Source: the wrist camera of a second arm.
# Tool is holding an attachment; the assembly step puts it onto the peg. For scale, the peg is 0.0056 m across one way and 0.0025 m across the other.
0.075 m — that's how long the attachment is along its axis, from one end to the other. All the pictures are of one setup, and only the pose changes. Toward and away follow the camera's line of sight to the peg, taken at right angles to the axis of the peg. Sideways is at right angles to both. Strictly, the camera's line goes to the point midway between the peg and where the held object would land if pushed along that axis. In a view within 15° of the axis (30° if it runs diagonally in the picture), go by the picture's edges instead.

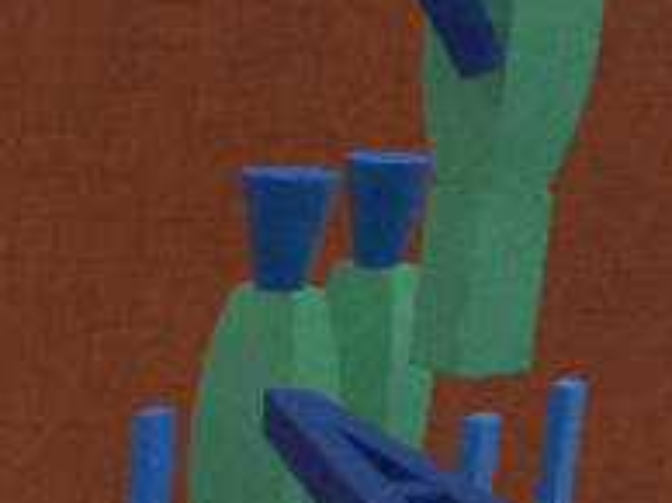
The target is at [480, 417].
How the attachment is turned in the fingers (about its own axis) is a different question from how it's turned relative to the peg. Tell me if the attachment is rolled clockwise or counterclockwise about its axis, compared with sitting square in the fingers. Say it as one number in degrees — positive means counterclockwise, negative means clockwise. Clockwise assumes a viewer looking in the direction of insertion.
-24
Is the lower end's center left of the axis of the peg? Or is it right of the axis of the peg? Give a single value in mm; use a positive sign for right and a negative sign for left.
-2
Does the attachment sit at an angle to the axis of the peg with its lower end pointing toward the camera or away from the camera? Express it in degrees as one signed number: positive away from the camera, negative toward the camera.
-1
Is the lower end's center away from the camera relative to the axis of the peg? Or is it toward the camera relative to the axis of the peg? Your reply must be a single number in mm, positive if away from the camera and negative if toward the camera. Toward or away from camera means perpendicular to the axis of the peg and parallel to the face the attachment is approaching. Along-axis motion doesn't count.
2
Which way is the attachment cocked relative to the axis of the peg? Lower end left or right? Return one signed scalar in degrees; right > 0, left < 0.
0
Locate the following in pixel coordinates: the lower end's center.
[467, 368]
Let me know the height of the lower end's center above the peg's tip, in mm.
5

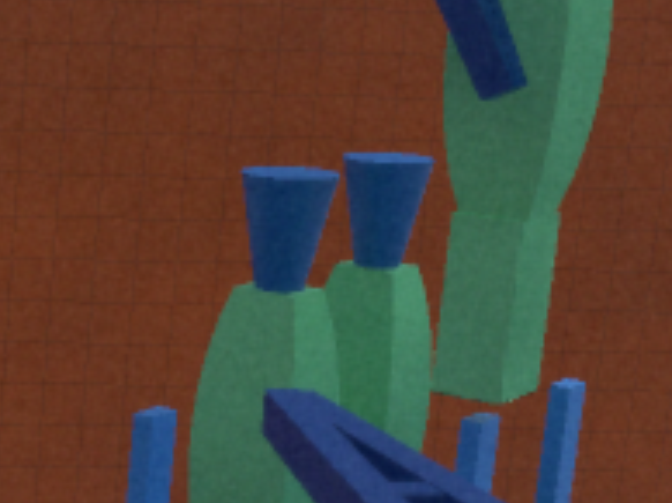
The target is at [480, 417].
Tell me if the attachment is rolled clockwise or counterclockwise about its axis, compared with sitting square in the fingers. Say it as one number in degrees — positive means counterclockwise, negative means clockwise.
0
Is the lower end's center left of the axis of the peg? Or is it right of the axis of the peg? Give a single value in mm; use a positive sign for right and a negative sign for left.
0
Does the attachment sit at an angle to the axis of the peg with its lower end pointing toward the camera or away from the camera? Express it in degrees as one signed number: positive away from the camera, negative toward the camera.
0
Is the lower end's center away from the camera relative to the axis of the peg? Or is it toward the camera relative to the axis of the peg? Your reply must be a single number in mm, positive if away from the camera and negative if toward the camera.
0
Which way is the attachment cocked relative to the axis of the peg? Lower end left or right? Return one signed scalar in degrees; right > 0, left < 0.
0
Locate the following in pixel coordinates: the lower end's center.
[484, 392]
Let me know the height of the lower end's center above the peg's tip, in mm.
3

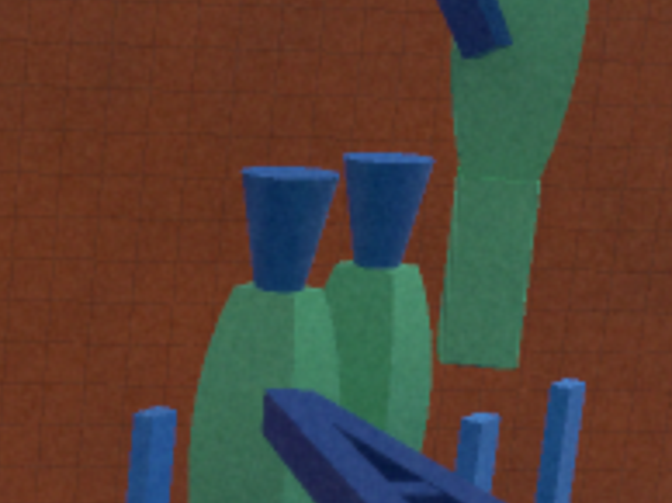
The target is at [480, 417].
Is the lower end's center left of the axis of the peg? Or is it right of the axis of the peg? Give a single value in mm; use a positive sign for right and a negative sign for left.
-1
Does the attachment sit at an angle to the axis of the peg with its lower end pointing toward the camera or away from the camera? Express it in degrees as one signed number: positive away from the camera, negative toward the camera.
0
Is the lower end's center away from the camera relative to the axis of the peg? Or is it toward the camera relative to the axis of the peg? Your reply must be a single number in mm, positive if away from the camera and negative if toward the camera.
-4
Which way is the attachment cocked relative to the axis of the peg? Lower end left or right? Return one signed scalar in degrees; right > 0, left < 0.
0
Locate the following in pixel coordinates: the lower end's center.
[475, 357]
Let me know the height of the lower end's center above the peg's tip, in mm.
8

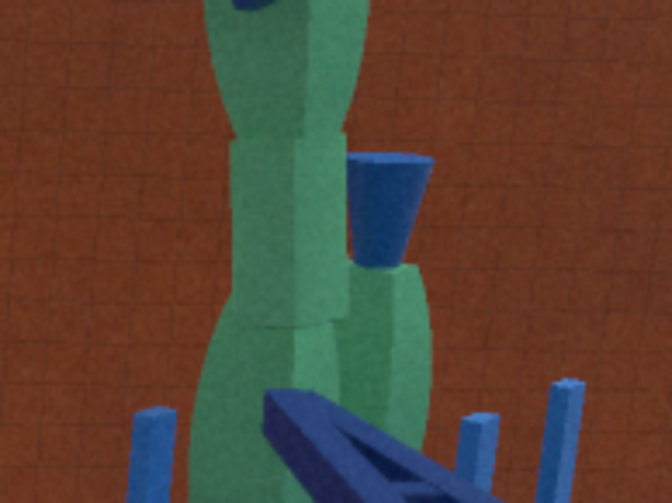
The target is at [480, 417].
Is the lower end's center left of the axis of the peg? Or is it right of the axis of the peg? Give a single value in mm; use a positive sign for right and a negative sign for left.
-22
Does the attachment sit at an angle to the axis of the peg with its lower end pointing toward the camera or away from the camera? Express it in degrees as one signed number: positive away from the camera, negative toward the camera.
-4
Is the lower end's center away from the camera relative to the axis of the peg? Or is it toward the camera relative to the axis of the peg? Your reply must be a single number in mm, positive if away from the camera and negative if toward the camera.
-11
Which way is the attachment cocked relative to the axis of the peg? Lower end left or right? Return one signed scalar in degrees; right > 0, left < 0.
7
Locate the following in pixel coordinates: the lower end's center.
[290, 323]
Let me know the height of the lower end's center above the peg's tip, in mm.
11

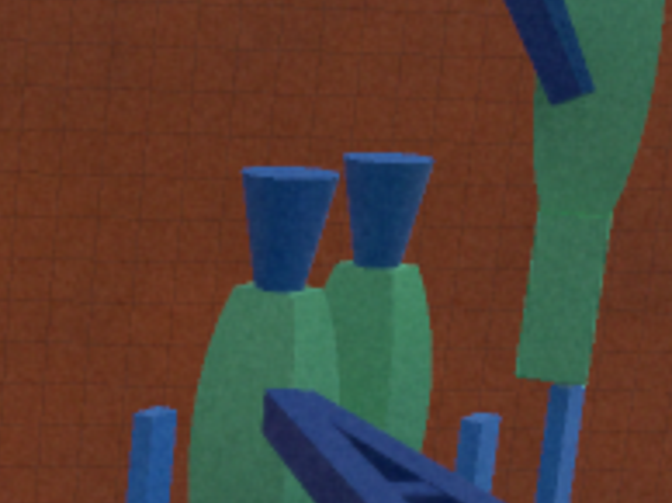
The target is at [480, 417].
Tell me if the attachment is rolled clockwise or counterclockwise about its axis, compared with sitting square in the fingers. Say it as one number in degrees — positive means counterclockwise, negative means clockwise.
18
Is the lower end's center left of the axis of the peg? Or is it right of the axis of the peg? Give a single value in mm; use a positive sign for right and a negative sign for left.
8
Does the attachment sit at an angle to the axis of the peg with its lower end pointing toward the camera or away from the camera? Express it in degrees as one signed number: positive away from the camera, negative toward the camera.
3
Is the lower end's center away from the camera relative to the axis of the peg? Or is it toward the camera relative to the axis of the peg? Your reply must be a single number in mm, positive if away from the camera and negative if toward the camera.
26
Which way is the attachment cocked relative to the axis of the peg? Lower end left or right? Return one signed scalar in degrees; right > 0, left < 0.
-1
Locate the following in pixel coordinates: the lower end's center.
[552, 371]
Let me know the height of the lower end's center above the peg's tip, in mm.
2

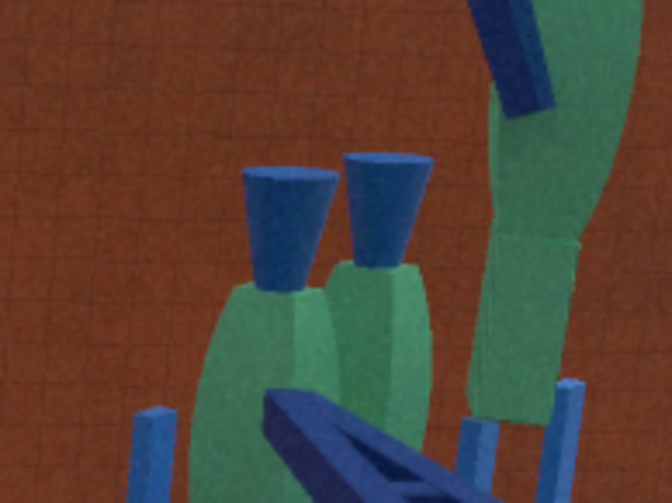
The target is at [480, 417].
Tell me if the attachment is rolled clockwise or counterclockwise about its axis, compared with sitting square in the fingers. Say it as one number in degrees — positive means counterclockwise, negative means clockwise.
27
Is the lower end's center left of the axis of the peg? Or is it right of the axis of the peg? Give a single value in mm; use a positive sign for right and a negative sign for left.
3
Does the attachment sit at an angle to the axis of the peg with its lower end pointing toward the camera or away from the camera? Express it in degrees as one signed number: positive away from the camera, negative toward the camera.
3
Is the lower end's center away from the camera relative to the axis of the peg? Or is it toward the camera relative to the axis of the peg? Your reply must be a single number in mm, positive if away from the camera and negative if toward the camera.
-2
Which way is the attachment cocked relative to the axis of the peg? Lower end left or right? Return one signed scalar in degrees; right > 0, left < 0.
-2
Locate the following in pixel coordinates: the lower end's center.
[506, 409]
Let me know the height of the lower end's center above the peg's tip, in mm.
2

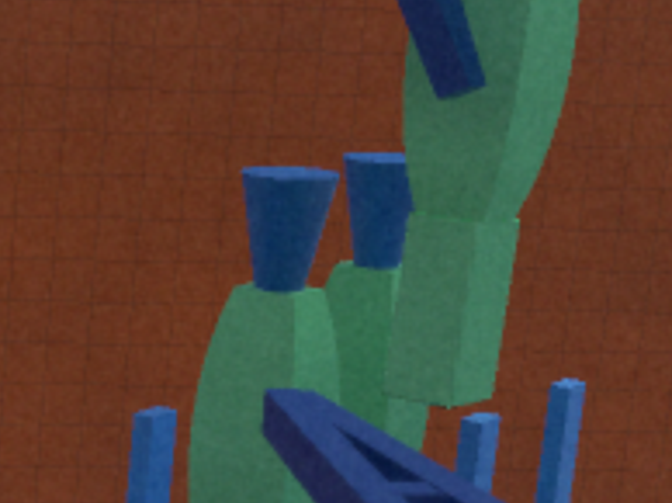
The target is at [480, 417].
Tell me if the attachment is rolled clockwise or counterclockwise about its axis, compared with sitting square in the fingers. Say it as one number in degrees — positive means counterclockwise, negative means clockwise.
0
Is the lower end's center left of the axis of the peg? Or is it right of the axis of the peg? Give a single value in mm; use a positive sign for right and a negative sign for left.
-5
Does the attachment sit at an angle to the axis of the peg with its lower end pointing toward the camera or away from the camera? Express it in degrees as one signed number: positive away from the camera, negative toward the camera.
-1
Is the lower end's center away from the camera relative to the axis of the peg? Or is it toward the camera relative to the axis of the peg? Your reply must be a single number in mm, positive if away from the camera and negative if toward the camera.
-4
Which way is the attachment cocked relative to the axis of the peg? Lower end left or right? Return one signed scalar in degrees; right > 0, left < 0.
-2
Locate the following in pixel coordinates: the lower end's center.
[437, 396]
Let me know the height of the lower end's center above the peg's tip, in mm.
3

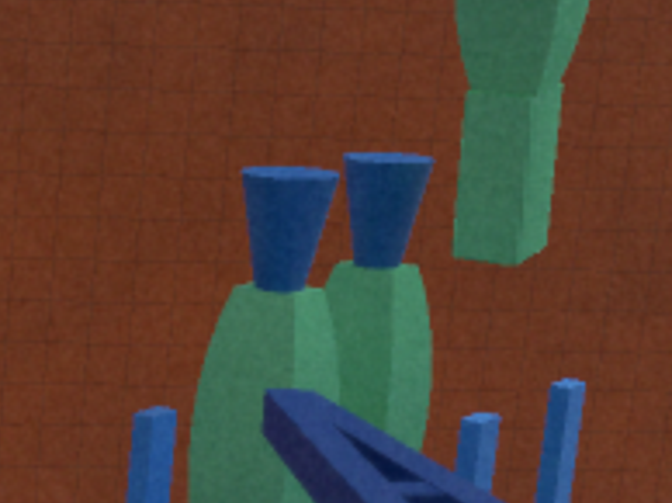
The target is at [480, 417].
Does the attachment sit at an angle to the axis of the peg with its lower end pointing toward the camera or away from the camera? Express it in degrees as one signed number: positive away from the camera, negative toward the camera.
6
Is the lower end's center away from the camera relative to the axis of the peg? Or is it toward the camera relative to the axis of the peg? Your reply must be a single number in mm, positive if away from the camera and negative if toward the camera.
28
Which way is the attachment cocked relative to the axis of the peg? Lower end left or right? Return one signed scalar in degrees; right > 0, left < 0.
2
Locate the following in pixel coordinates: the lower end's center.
[498, 252]
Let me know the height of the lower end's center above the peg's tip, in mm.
16
